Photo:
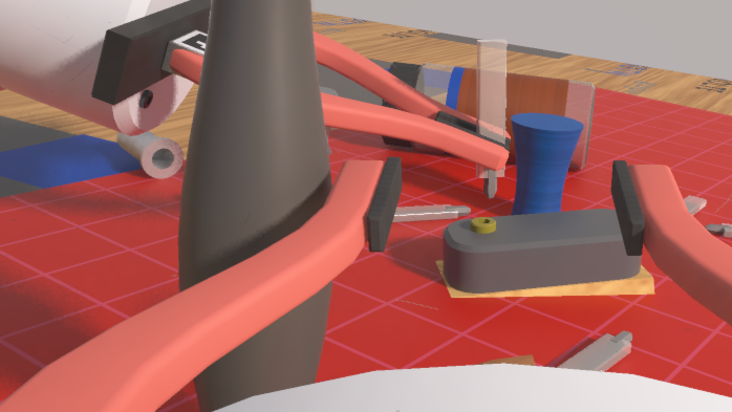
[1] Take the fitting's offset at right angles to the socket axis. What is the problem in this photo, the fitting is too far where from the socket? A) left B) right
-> B

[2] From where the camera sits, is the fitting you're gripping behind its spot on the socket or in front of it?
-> In front

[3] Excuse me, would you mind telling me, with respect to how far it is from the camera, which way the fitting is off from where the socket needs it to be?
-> Too near the camera

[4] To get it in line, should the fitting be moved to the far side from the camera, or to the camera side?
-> To the far side from the camera, 8.8 mm.
